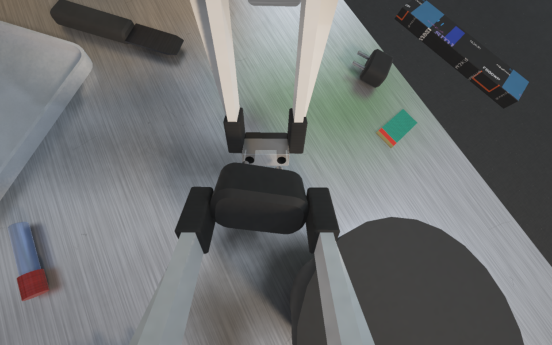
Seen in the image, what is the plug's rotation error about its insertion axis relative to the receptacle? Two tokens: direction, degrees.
clockwise 10.2
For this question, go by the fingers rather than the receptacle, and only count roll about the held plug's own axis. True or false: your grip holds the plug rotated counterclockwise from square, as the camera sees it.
False
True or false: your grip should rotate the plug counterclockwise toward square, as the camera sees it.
True
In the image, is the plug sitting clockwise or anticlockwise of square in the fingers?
clockwise
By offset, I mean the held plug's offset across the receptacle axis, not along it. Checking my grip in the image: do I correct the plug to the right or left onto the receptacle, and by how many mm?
Right, 1.8 mm
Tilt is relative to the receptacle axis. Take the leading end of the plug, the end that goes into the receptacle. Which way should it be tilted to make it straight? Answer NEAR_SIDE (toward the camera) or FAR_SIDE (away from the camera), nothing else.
NEAR_SIDE
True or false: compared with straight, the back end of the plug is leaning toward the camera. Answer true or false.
true
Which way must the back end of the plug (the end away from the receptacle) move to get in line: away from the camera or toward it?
Away from the camera
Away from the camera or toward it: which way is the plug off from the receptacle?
toward
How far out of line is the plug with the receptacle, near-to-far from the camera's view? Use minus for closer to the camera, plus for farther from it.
-1.4 mm
